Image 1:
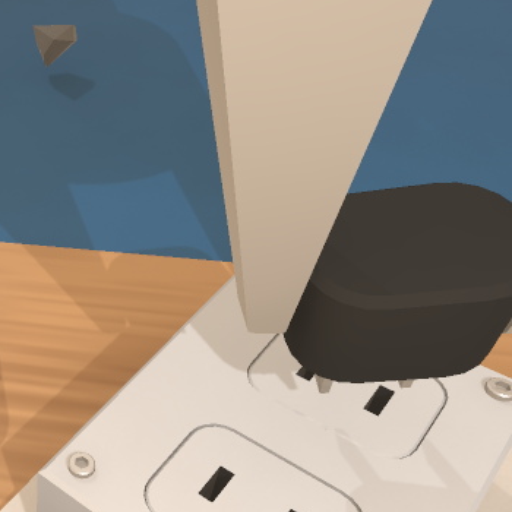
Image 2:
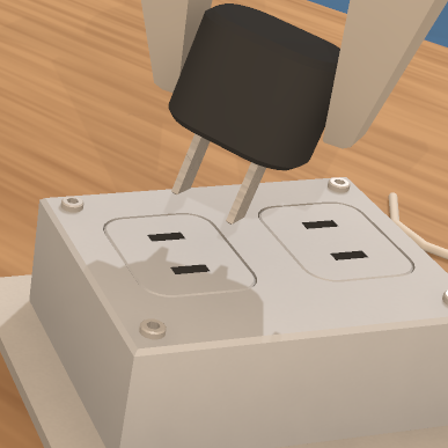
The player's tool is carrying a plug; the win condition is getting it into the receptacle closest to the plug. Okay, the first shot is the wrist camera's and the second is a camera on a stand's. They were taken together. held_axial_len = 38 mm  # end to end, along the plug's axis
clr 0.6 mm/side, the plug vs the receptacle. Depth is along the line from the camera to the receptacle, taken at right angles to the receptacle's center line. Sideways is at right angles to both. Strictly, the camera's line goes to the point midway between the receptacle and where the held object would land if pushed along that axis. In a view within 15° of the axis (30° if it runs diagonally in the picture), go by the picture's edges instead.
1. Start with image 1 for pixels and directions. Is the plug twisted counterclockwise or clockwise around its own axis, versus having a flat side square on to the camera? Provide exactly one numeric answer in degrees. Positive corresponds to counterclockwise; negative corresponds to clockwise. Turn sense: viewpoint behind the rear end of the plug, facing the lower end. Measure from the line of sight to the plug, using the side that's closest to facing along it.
30
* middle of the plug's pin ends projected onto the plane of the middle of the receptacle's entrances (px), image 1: [343, 408]
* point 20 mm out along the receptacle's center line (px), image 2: [193, 164]
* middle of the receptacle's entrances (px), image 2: [178, 252]
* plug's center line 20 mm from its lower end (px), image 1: [385, 311]
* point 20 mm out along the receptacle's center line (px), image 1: [379, 307]
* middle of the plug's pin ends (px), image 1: [358, 375]
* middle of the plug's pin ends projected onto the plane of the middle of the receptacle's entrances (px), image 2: [200, 244]
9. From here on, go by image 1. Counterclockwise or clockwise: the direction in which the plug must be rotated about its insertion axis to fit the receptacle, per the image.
clockwise
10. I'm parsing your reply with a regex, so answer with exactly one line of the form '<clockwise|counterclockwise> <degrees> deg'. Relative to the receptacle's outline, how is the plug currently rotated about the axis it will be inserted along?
counterclockwise 40 deg
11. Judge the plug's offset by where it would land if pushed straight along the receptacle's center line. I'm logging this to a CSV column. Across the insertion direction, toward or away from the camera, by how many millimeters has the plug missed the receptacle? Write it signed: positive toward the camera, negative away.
6.1
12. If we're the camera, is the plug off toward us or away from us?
toward us
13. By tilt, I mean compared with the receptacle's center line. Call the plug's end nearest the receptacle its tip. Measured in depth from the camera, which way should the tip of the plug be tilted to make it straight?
Toward the camera
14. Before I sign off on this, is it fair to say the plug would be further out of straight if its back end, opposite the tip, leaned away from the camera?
No
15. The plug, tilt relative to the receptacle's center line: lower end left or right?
right
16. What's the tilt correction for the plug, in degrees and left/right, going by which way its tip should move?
2° left
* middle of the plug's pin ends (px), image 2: [207, 205]
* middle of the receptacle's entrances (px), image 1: [344, 383]
